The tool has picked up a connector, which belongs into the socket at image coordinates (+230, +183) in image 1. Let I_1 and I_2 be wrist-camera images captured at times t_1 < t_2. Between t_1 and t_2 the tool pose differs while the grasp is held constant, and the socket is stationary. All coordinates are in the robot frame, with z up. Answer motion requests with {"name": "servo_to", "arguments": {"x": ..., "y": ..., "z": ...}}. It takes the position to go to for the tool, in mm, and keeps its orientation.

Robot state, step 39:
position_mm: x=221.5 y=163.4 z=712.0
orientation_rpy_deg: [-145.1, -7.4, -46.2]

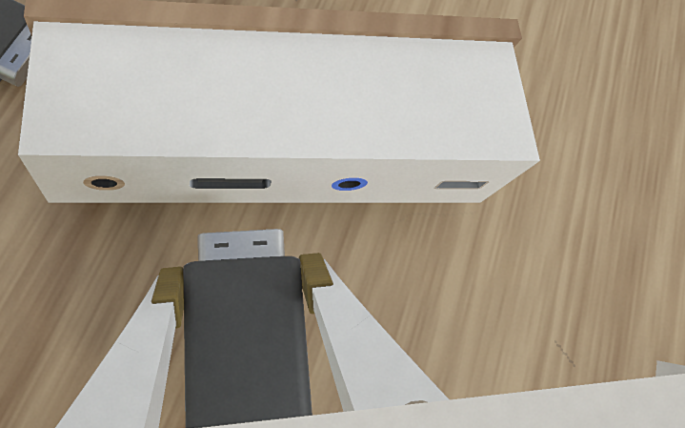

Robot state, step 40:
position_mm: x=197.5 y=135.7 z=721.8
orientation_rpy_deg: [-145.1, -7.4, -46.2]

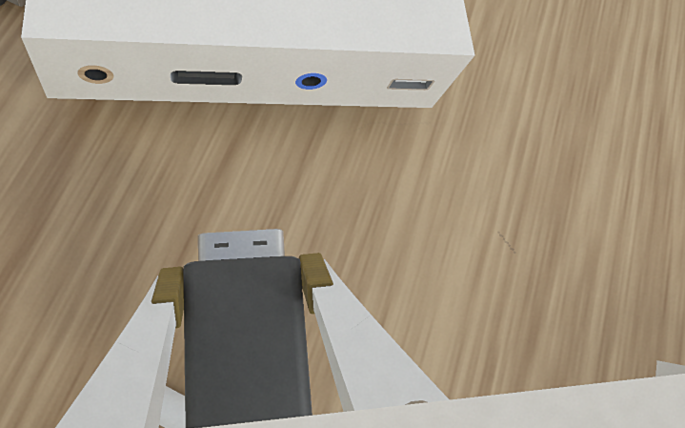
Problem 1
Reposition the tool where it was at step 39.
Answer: {"name": "servo_to", "arguments": {"x": 221.5, "y": 163.4, "z": 712.0}}
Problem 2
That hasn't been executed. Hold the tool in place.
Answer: {"name": "servo_to", "arguments": {"x": 197.5, "y": 135.7, "z": 721.8}}
